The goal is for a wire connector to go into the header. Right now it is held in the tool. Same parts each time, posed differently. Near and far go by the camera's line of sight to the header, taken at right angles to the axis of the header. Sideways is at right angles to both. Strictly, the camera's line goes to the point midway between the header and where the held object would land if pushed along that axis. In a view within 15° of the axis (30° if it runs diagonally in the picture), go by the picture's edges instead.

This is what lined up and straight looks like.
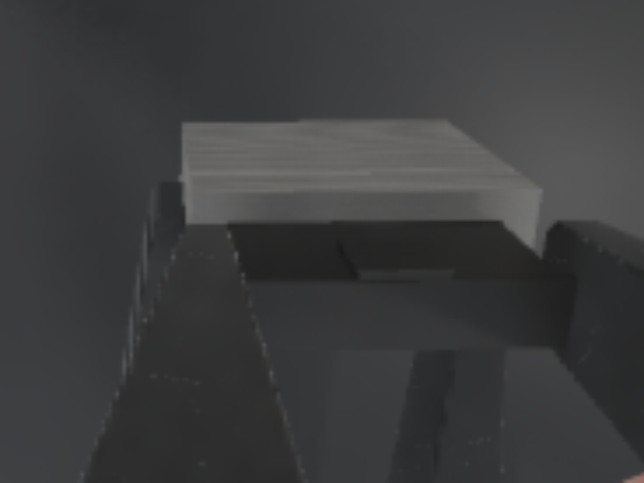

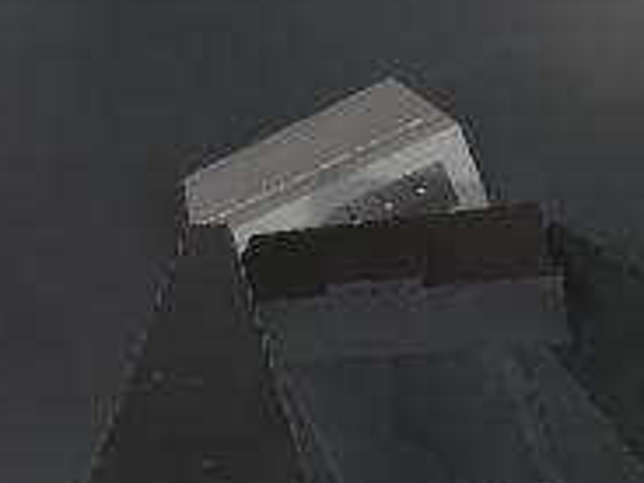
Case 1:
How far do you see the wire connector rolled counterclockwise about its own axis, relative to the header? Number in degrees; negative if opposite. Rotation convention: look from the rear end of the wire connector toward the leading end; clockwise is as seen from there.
-13
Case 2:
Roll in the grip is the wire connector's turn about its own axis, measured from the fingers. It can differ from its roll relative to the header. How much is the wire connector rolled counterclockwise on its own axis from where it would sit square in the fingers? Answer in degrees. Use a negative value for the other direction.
15
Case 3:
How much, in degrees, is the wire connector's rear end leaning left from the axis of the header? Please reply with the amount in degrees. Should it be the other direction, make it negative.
16
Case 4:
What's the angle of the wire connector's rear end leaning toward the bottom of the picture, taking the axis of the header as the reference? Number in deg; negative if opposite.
8
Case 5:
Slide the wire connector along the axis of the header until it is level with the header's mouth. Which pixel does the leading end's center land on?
[349, 187]
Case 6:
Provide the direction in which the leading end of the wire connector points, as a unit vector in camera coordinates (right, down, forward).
[0.28, -0.47, 0.84]

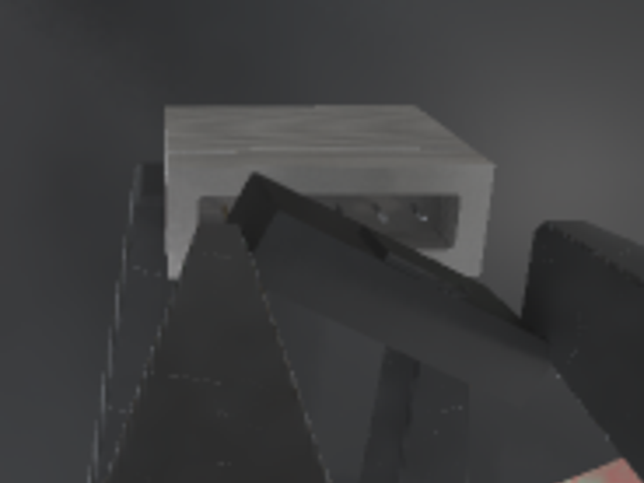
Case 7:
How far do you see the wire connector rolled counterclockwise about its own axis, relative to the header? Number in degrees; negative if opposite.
-28
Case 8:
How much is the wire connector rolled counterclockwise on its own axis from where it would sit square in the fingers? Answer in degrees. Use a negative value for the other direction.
-28
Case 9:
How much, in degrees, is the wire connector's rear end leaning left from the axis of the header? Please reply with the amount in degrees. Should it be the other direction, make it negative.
-3
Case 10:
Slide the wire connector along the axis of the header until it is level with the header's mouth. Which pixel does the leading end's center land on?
[342, 229]
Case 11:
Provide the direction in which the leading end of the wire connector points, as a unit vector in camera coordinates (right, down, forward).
[-0.06, -0.34, 0.94]

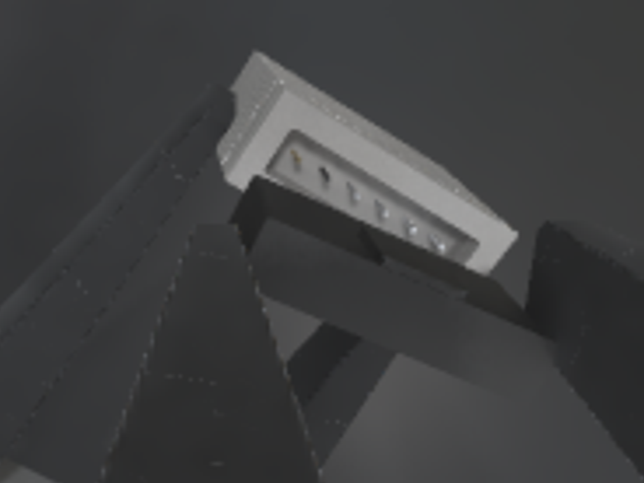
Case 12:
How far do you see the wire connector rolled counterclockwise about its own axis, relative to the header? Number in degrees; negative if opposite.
7
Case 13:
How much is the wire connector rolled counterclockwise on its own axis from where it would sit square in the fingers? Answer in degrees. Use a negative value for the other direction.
-25
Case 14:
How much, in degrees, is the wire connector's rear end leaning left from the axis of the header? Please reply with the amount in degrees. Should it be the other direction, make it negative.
0
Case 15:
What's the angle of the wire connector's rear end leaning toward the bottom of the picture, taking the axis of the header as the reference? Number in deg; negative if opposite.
0
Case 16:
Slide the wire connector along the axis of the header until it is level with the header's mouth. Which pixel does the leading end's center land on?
[328, 196]
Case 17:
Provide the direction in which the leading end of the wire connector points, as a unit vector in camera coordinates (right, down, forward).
[0.00, -0.36, 0.93]

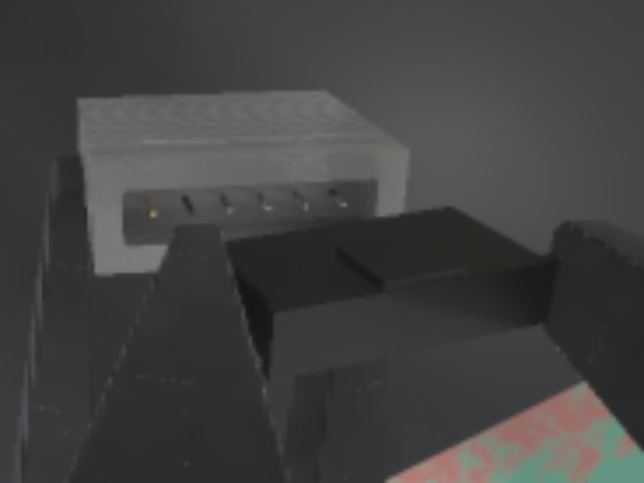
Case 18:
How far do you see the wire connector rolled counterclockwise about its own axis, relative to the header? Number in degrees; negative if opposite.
0
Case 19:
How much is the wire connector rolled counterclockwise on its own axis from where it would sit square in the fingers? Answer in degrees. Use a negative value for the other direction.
-1
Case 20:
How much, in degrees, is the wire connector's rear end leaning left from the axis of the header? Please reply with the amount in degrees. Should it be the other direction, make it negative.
-13
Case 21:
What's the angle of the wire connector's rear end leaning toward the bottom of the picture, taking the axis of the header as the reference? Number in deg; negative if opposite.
2
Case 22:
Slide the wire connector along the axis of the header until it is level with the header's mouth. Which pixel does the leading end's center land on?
[304, 216]
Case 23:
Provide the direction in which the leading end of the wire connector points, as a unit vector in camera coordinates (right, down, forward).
[-0.35, -0.40, 0.85]

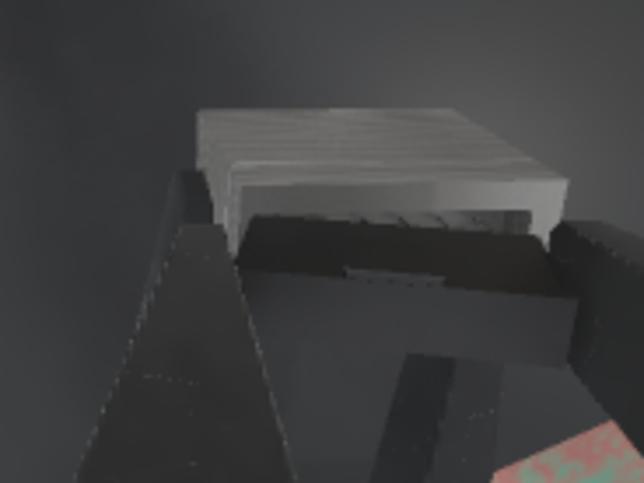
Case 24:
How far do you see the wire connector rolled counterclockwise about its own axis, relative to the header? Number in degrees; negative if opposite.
1
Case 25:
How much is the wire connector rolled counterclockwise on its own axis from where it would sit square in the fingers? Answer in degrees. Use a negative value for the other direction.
0
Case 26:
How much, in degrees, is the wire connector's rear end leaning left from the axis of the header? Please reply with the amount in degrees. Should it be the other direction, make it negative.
19
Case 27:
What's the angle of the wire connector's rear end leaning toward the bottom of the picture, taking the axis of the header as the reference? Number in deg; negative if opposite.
0
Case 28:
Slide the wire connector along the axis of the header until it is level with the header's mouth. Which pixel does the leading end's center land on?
[374, 235]
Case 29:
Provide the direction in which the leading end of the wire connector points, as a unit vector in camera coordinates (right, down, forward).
[0.24, -0.38, 0.89]

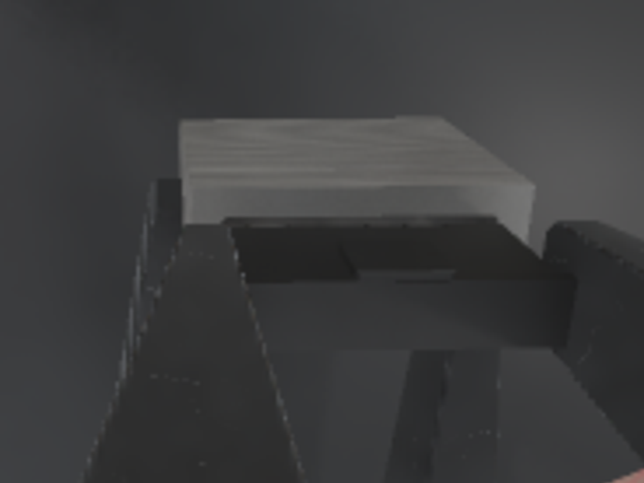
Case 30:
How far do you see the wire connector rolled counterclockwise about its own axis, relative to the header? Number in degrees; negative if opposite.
0
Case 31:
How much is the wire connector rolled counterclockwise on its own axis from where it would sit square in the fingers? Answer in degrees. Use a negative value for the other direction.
0
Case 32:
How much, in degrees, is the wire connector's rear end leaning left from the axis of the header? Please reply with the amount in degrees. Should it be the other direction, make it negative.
0
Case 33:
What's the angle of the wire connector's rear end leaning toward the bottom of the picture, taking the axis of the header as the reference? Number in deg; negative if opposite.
0
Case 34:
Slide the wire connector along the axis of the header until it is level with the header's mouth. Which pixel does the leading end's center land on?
[358, 245]
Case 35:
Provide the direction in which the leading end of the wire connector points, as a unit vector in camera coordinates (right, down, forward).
[0.00, -0.37, 0.93]
